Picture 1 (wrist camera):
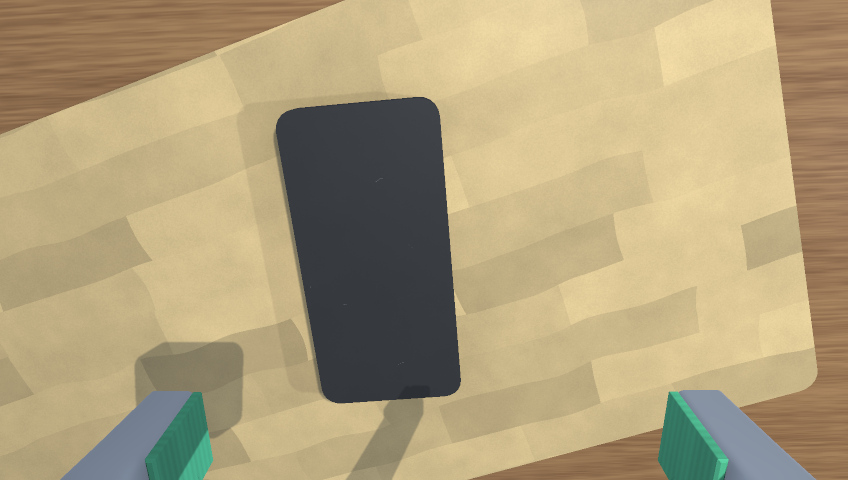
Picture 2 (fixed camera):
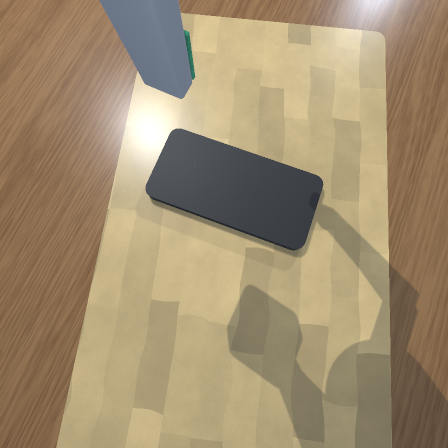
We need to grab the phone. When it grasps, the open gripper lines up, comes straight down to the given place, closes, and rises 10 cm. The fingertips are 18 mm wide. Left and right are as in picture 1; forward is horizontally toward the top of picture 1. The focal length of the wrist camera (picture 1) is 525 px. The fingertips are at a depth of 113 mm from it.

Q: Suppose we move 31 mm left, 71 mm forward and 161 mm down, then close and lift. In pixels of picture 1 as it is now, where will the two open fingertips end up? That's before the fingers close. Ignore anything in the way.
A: (261, 71) and (471, 68)

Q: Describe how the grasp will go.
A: The fingers miss it, and close on air.
